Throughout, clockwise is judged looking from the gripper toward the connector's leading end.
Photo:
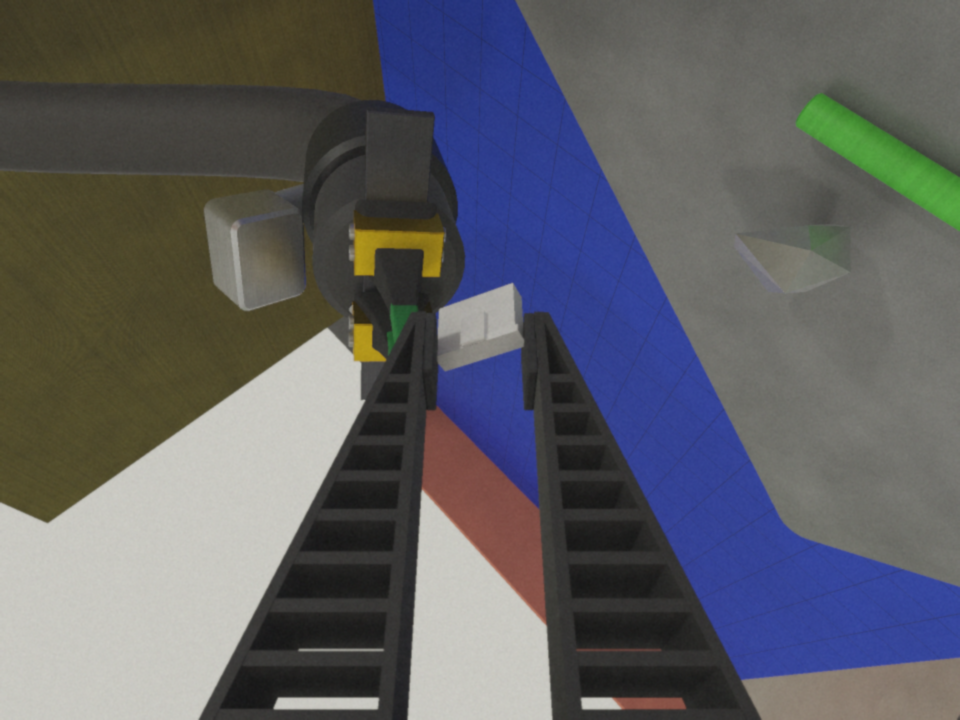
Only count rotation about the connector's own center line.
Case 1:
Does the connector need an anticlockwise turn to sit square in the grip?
No
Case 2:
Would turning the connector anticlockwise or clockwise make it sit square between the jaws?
Clockwise
